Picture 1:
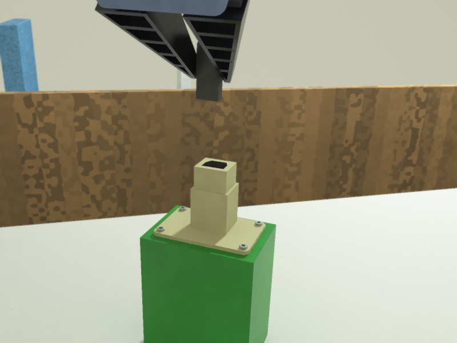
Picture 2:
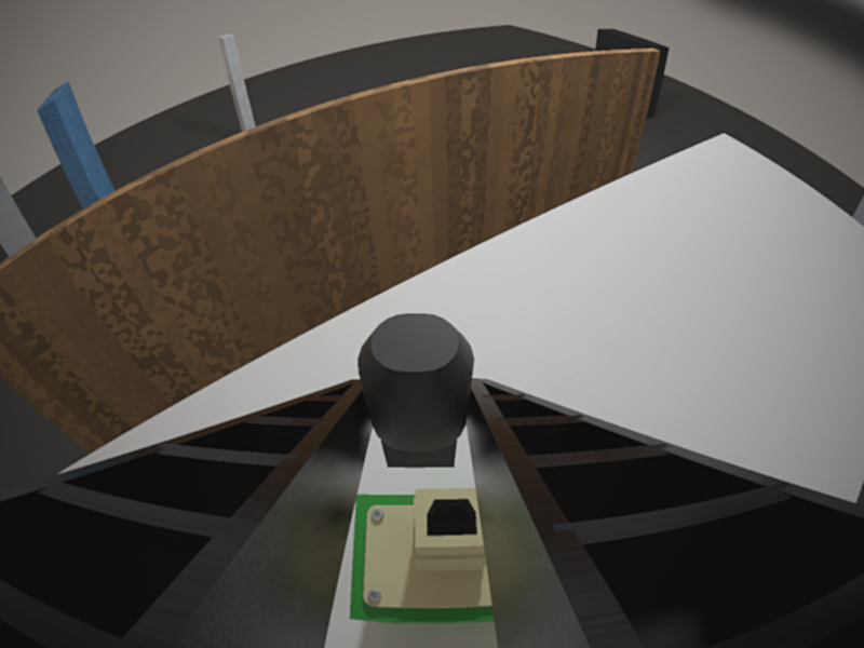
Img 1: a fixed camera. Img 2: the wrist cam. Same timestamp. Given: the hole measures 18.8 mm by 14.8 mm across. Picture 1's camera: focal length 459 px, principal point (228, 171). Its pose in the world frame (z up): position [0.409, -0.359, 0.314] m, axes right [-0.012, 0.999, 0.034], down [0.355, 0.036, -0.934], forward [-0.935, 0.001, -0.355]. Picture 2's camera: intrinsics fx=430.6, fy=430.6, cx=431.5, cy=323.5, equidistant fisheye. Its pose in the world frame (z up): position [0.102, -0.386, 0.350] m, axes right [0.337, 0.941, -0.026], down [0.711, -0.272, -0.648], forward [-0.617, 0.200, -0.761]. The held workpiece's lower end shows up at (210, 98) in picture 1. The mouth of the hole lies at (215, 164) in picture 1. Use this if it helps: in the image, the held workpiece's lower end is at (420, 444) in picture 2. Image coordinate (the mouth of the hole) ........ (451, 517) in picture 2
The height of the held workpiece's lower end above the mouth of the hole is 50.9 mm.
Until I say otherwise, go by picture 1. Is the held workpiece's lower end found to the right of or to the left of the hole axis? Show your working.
Tip at (210, 98), hole at (215, 164)
Gap along the axis ≈ 50.9 mm
Pushed straight in, it lands at (208, 159)
Its miss has a component of 6.9 px left
Scale that way ≈ 1.23 px/mm
Offset = 6.9 / 1.23 = 5.6 mm
=> left

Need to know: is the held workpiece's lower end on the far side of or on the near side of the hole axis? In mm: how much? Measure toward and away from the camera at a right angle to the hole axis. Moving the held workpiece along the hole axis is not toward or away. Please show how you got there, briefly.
Picture 1: tip at (210, 98), hole at (215, 164)
Picture 2: tip at (420, 444), hole at (451, 517)
Let g be the gap along the axis, d the offset away from picture 1's camera, and s the offset to the right in picture 1
s ≈ -5.6 mm
In picture 1 it looks 51.5 mm out along the axis: 0.94 g + 0.34 d = 51.5
In picture 2 it looks 19.9 mm out along the axis: 0.25 g + 0.87 d + 0.43 s = 19.9
Solving: g = 50.8 mm, d = 11.0 mm
=> far side, 11.0 mm

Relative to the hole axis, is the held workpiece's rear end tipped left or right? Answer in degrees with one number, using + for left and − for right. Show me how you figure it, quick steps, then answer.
Tip at (210, 98)
20 mm back along its center line: (211, 72)
If it were straight, that would be at (210, 72)
The difference has a component of 0.5 px right
At about 1.3 px/mm, that's 0.5 / 1.3 = 0.4 mm
Its rear end leans asin(0.4 / 20) = 1° that way, so its tip points left
=> -1

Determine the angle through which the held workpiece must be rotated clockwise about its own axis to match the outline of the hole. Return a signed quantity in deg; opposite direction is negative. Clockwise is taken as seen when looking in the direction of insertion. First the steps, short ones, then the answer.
Across its tip, its midline runs from (199, 97) to (221, 99)
Matched to the hole, that would run from (199, 97) to (221, 99)
So it's rolled about 0°
=> 0
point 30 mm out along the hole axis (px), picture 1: (216, 128)
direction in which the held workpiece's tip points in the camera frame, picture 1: [-0.05, 0.93, 0.36]
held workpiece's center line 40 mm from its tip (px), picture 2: (415, 362)
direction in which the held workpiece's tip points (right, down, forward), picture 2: [0.00, 0.65, 0.76]
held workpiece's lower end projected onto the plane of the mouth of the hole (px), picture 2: (427, 498)

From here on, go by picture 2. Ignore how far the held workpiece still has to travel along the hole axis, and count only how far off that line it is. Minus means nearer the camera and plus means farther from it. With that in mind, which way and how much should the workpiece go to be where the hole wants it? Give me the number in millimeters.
-8.1 mm

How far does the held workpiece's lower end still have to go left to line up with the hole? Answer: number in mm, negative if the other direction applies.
-8.9

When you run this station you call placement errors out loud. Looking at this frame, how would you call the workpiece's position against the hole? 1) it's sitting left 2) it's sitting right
1
